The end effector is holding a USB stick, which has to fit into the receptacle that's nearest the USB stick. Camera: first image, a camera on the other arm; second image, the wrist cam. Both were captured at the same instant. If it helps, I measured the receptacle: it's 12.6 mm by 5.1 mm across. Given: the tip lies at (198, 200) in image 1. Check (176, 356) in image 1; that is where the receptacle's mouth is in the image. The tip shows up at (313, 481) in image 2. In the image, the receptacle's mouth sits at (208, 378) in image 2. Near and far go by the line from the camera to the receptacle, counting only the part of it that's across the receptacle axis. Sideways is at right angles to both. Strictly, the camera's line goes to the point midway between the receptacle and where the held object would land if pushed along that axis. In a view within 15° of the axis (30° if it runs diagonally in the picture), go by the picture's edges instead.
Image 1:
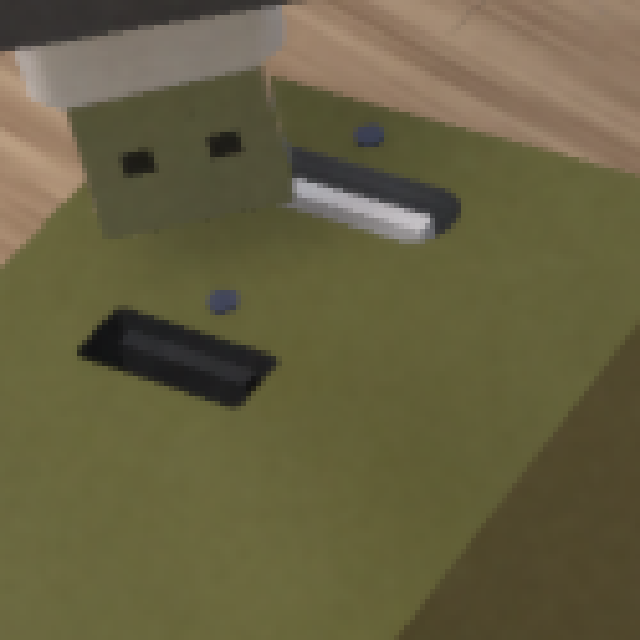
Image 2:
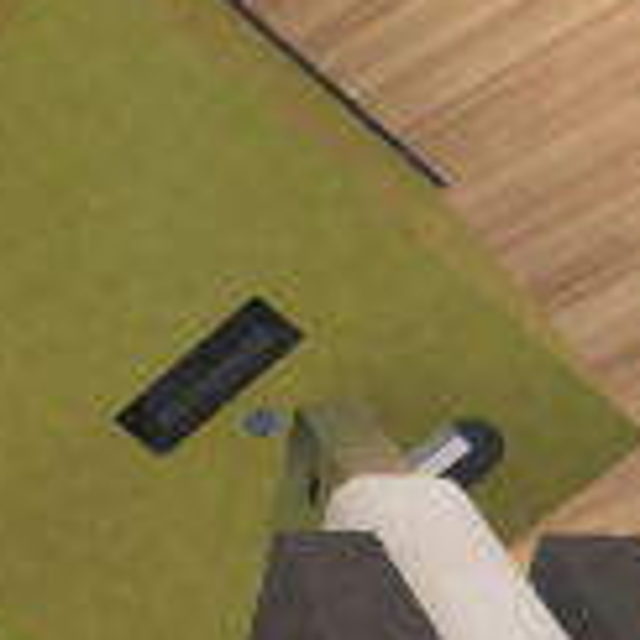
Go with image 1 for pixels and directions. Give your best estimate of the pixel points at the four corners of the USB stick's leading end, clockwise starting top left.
(101, 196), (290, 156), (297, 203), (105, 243)

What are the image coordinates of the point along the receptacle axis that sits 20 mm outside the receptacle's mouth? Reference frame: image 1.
(116, 104)

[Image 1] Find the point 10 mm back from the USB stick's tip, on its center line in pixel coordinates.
(163, 75)

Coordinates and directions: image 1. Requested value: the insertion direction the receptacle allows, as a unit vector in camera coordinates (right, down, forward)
[0.16, 0.71, 0.68]

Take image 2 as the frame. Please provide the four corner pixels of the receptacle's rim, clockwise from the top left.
(111, 419), (255, 293), (307, 336), (162, 459)

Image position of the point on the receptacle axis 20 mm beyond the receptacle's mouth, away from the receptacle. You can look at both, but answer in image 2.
(305, 544)

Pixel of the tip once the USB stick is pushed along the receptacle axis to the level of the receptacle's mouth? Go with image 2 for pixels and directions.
(274, 419)

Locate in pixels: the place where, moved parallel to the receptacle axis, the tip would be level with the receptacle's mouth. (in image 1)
(219, 295)

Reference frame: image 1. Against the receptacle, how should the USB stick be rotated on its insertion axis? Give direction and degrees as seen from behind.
Clockwise 38°

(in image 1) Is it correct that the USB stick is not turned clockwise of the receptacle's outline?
Yes

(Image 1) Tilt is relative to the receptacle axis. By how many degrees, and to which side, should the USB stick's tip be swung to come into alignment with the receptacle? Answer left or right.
2 degrees, left

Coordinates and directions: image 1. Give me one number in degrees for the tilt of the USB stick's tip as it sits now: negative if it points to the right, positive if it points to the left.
-2°

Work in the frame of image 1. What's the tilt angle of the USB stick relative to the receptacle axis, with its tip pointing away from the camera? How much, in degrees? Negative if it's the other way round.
1

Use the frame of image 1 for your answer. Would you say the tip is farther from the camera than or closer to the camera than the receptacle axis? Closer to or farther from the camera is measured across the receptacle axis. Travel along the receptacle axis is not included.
farther

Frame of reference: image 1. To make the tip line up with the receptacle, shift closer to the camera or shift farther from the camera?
closer
